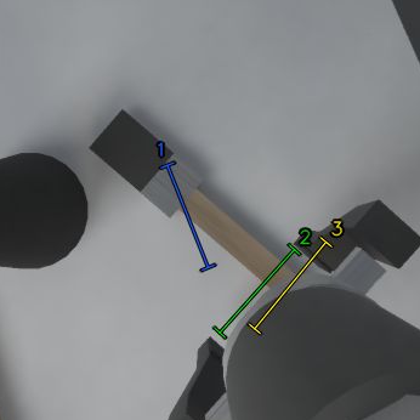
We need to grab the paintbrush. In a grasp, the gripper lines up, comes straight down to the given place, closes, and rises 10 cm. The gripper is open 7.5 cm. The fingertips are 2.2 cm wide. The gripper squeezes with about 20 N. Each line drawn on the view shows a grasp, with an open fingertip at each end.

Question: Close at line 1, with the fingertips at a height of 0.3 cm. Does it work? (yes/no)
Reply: no
